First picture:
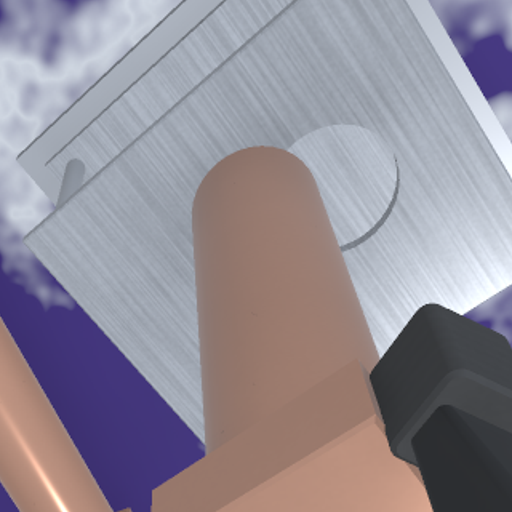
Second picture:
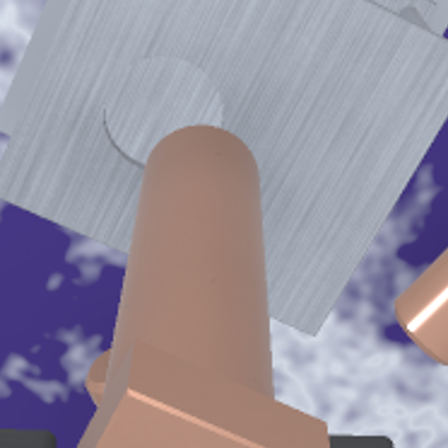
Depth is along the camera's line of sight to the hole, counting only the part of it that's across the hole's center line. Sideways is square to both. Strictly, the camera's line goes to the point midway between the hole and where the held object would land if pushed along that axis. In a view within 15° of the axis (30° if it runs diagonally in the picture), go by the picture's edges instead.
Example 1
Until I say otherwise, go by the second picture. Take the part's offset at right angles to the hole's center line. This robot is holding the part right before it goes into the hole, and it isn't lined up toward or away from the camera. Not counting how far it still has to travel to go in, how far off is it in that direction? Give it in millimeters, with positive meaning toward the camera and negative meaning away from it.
-12.7 mm
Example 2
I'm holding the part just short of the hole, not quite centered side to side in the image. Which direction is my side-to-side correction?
Leftward.
